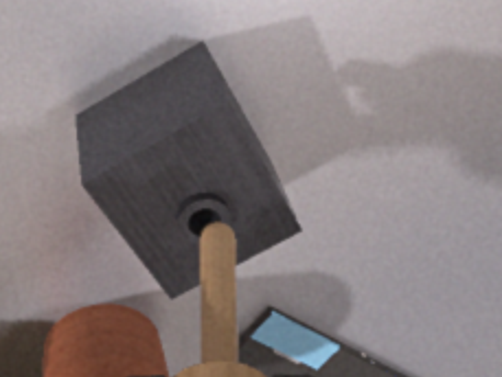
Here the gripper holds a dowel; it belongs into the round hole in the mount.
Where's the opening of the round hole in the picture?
(204, 222)
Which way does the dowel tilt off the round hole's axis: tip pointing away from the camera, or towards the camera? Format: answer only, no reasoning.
Towards
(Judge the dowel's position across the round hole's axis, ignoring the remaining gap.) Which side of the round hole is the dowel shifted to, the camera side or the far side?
The camera side, 9.1 mm.
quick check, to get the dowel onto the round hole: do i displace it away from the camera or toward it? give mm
away from the camera, 9.1 mm
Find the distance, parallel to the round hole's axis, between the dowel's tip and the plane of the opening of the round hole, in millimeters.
15.1 mm
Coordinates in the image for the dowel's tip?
(217, 227)
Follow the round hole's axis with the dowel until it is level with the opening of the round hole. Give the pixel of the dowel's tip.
(204, 183)
